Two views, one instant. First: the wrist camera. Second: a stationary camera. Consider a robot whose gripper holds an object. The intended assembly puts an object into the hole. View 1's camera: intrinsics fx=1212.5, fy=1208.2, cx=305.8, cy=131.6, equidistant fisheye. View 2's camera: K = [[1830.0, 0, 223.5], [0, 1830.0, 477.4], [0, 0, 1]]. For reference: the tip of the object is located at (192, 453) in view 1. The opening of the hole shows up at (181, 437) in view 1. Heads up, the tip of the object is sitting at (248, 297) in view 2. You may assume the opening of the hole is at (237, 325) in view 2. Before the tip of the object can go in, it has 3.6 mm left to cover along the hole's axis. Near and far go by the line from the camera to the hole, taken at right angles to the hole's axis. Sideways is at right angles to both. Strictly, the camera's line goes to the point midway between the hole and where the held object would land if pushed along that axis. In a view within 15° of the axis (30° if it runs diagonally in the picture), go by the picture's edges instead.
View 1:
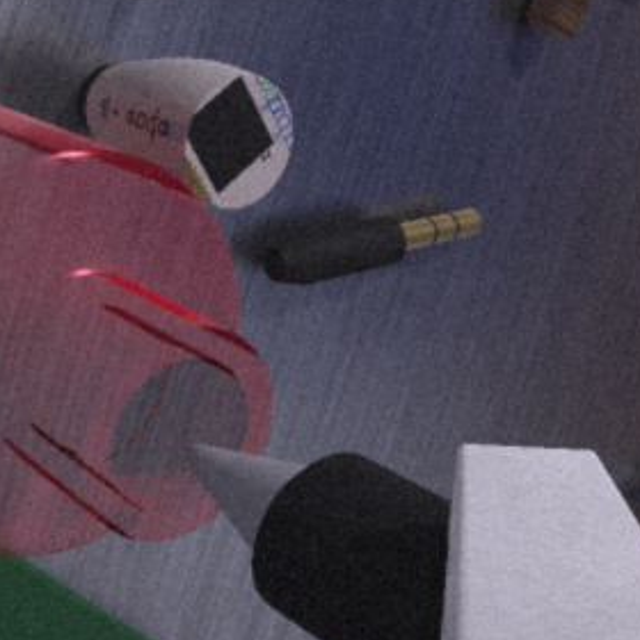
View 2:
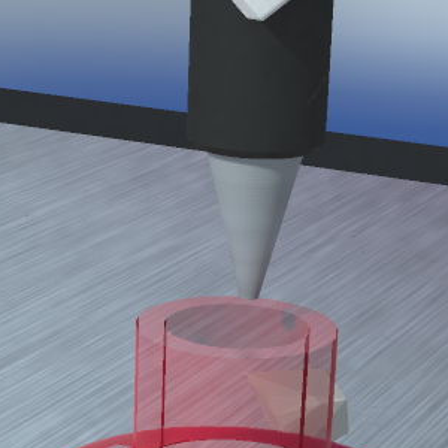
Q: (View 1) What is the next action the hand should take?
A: It's lined up and straight, so push it straight in.
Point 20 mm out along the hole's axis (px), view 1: (313, 518)
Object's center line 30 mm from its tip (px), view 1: (412, 588)
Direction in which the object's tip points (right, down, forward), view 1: [-0.66, -0.19, 0.73]
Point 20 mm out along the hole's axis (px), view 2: (244, 157)
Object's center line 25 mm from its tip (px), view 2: (258, 82)
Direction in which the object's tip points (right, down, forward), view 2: [-0.04, 0.92, 0.38]
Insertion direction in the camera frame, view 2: [-0.04, 0.92, 0.38]
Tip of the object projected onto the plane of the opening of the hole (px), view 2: (247, 326)
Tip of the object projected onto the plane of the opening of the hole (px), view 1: (171, 440)

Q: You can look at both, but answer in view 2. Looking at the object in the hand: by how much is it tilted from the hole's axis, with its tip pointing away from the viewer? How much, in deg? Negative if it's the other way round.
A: 0
